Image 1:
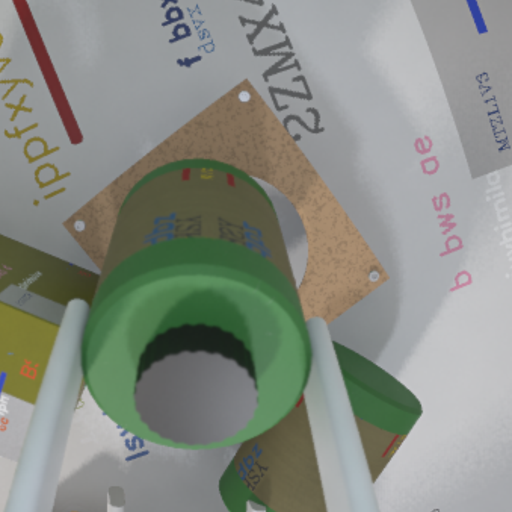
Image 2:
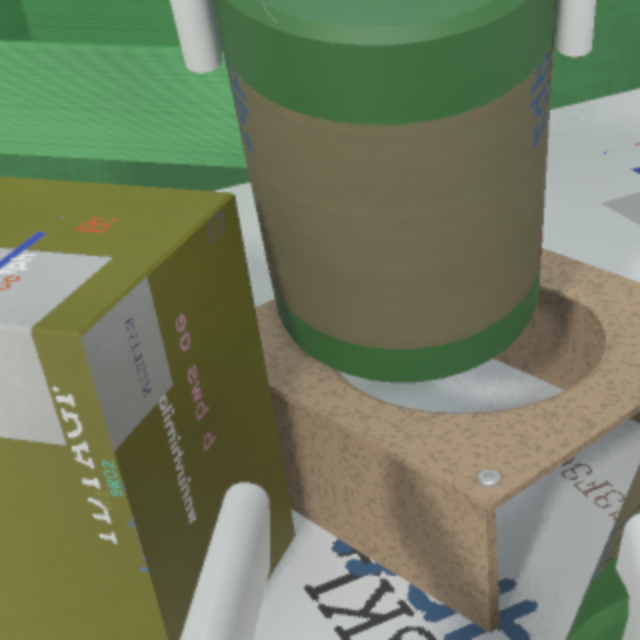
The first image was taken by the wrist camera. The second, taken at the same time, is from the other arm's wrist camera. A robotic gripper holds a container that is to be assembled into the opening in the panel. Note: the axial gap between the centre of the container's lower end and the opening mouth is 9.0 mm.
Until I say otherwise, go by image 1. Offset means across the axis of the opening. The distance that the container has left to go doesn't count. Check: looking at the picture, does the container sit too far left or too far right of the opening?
Too far left

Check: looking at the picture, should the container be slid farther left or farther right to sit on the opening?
Farther right

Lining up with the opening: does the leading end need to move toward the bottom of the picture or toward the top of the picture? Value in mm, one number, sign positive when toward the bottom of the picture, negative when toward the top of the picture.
10

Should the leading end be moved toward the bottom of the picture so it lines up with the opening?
yes
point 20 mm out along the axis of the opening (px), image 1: (232, 263)
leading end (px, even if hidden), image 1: (197, 234)
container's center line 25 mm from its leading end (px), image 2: (401, 207)

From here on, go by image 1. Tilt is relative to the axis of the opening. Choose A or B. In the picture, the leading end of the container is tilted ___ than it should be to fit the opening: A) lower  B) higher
B

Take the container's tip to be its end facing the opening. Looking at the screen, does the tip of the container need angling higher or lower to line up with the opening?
Lower
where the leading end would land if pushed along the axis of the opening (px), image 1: (197, 231)
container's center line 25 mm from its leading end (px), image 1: (197, 264)
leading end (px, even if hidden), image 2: (407, 290)
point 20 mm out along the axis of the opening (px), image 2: (465, 258)
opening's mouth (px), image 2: (469, 336)
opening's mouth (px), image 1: (229, 253)
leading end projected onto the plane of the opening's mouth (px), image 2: (410, 323)

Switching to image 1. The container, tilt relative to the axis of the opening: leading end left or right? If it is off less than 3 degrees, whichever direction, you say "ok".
ok
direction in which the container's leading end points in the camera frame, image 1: [-0.02, -0.56, 0.83]

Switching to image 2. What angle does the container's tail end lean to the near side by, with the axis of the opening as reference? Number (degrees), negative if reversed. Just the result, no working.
17

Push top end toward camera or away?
away
